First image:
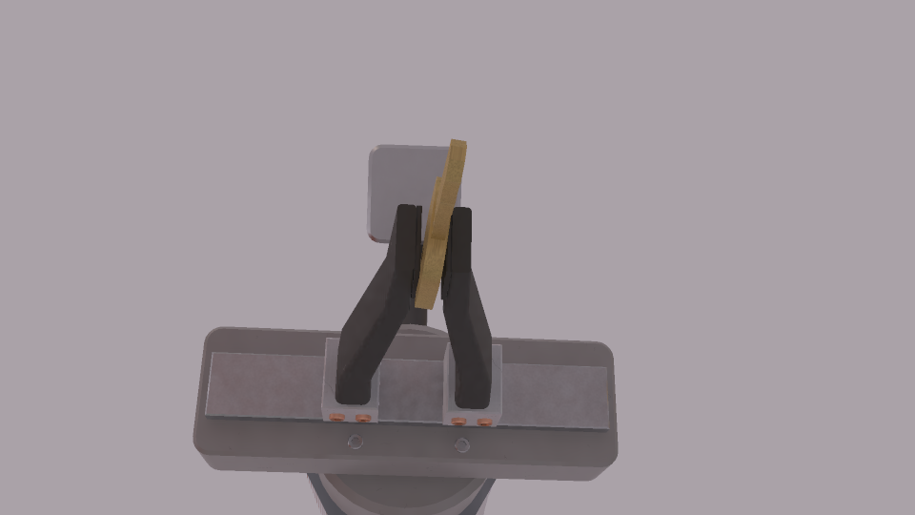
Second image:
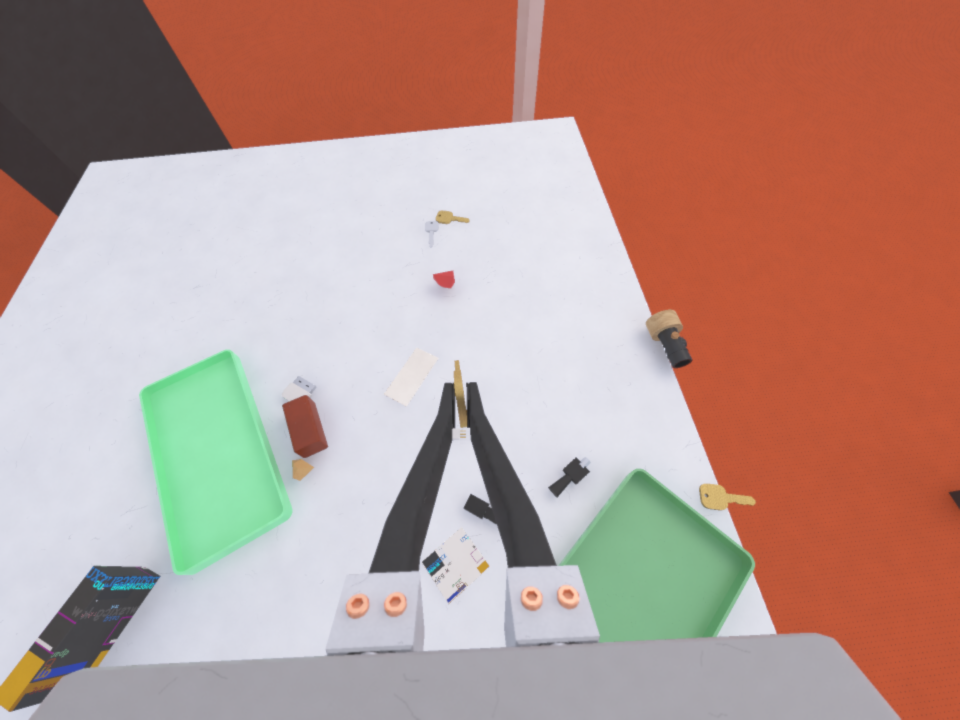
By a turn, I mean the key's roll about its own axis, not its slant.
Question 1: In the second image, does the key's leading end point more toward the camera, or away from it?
Away
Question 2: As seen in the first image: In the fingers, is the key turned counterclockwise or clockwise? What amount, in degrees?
Clockwise, 6°
